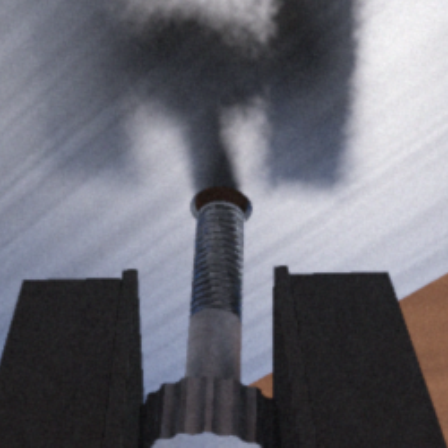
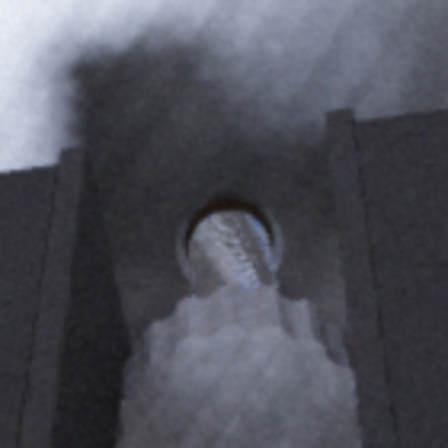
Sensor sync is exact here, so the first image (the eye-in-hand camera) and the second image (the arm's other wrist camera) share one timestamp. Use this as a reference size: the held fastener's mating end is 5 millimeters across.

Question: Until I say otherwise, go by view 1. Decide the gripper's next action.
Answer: It's lined up and straight, so guide it straight in.
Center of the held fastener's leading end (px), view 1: (220, 216)
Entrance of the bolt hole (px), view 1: (221, 208)
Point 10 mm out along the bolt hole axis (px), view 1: (217, 288)
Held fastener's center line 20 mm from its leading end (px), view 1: (211, 395)
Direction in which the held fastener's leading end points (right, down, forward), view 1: [0.06, -0.60, 0.80]
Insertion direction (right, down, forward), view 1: [0.06, -0.60, 0.80]
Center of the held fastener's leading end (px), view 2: (229, 249)
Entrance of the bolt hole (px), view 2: (229, 245)
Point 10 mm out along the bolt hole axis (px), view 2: (235, 307)
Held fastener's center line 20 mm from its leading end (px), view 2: (242, 392)
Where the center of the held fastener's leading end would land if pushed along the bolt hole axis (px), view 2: (229, 243)
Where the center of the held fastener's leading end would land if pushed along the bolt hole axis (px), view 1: (221, 208)
